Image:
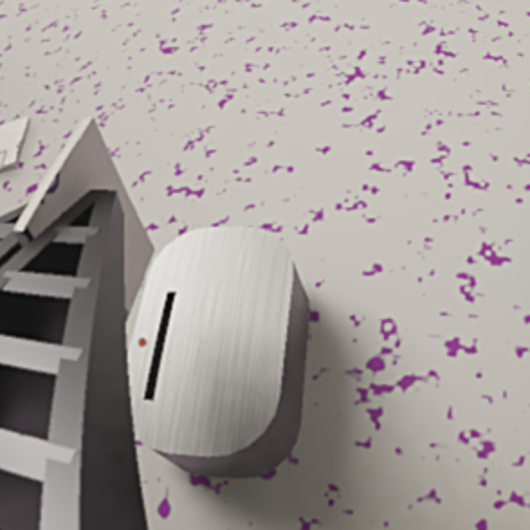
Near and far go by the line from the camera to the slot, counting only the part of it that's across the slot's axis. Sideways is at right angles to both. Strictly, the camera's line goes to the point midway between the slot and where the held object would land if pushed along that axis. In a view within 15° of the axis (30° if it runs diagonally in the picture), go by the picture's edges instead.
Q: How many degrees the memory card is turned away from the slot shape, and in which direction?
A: 3° clockwise
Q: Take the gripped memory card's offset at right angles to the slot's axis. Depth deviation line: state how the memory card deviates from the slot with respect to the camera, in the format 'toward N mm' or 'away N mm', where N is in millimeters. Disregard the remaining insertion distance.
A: away 1 mm
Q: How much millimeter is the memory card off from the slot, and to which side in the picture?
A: 1 mm to the right
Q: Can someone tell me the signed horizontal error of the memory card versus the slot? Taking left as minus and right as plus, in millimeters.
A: +1 mm
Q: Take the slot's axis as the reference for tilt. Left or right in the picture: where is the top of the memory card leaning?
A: Right
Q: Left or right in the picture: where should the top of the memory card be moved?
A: Left
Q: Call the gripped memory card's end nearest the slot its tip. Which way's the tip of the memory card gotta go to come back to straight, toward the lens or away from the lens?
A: Away
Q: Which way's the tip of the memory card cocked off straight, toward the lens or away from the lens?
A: Toward
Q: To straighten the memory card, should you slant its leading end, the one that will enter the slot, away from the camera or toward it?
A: away
